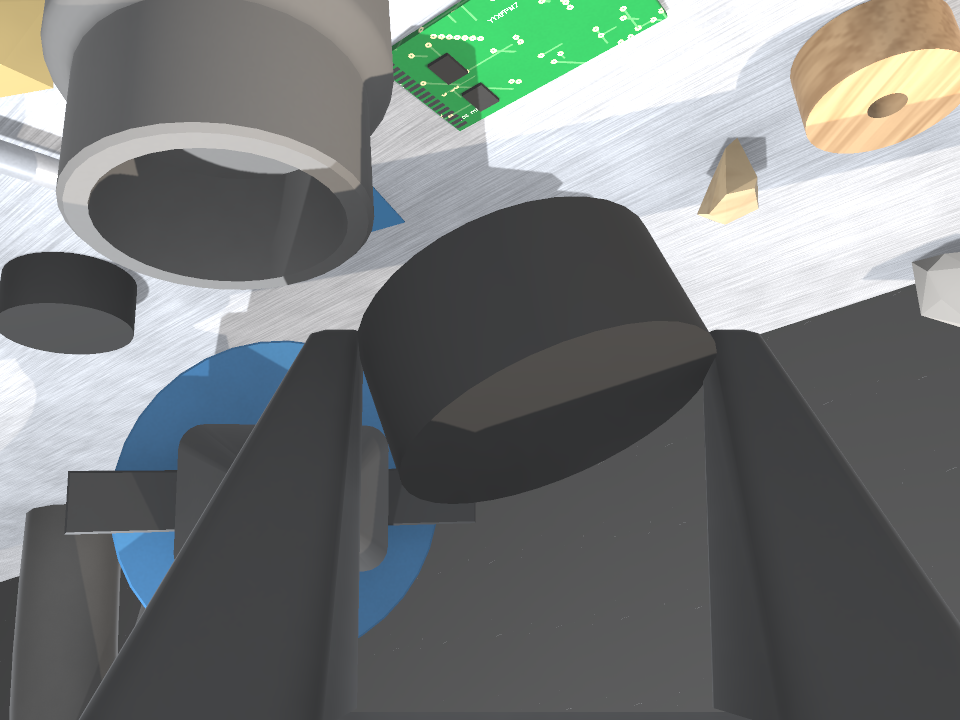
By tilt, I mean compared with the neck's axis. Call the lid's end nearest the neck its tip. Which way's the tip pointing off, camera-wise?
Away from the camera.
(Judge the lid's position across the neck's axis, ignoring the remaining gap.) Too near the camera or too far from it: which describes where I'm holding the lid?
Too far from it.
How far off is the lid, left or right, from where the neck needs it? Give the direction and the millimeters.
36.7 mm right
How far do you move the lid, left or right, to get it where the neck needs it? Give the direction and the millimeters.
36.7 mm left
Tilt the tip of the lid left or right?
Right
